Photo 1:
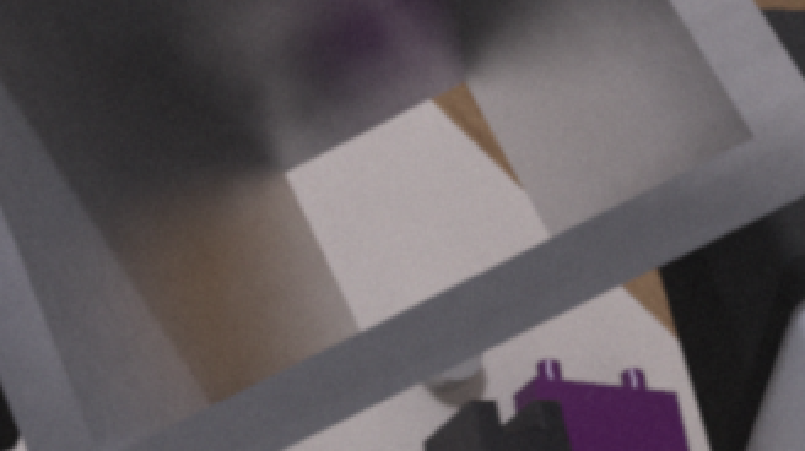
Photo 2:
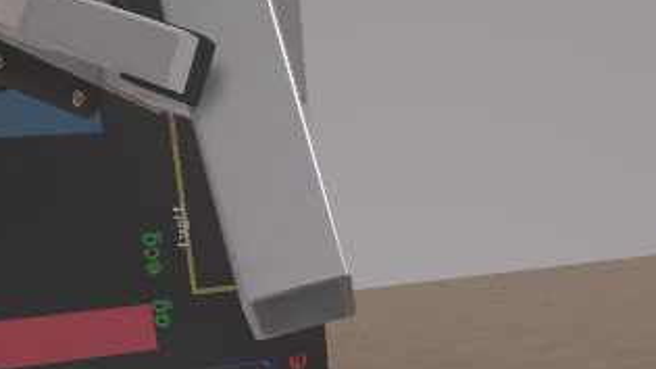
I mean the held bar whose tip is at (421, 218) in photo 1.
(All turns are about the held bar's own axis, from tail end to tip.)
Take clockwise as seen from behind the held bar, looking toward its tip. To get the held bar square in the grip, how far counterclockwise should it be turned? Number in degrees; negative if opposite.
-28
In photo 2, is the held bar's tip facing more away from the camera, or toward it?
toward
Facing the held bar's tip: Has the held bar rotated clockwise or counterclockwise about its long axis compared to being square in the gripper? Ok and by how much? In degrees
clockwise, 28°
